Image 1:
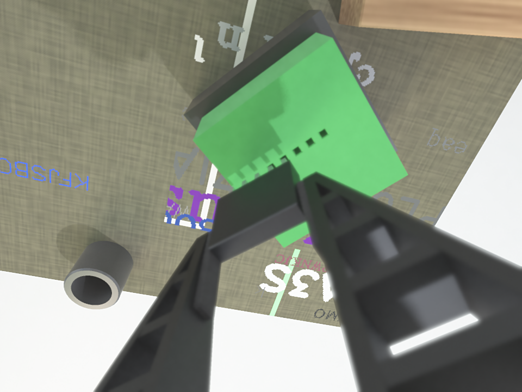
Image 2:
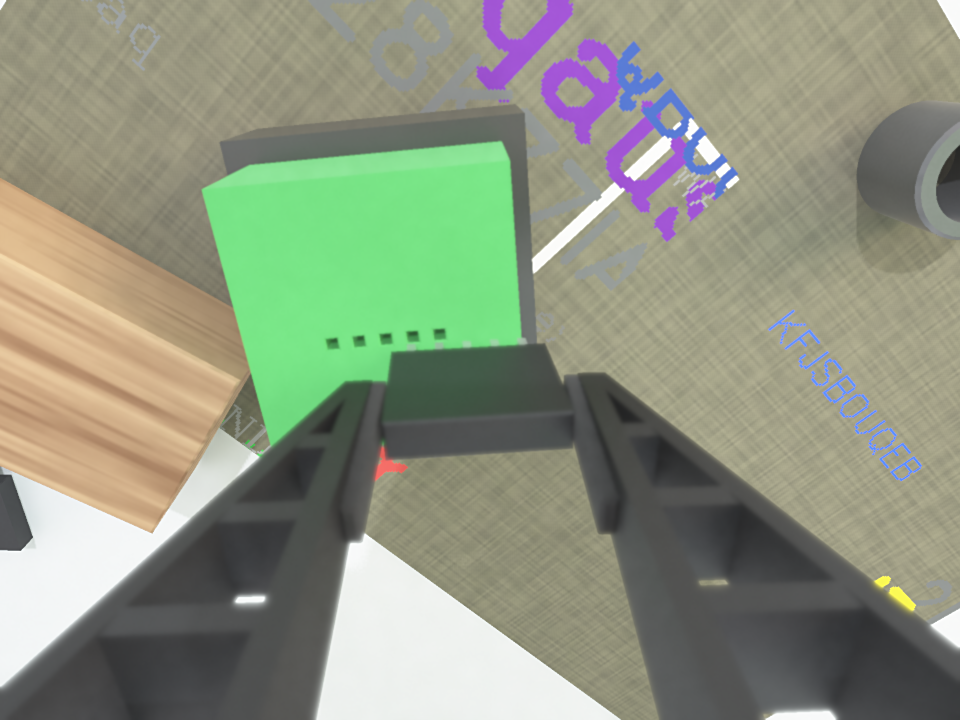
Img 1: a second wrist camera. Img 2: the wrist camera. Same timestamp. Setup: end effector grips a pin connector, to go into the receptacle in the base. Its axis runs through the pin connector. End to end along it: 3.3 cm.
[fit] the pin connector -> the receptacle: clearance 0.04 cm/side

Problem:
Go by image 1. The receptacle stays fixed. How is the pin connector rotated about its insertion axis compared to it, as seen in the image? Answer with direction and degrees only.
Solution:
clockwise 3 degrees

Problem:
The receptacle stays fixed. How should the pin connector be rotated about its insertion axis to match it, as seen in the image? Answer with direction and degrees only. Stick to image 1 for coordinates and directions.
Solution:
counterclockwise 3 degrees

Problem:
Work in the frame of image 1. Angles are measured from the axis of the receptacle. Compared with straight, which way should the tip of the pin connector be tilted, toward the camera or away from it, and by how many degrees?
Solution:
Away from the camera, 2°

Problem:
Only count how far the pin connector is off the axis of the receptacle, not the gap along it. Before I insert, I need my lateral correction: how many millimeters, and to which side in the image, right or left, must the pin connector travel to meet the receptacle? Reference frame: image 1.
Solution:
14.5 mm, right

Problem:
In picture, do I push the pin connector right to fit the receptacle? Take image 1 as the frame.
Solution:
Yes

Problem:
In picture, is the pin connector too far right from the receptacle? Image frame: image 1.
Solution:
No

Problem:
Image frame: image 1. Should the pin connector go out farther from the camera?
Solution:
No

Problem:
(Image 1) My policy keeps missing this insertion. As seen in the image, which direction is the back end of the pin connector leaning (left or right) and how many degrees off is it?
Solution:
Left, 3 degrees

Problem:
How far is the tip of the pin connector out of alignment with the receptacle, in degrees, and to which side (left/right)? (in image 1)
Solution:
3 degrees, right

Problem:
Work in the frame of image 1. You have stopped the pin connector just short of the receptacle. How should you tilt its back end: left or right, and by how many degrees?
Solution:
Right, 3°
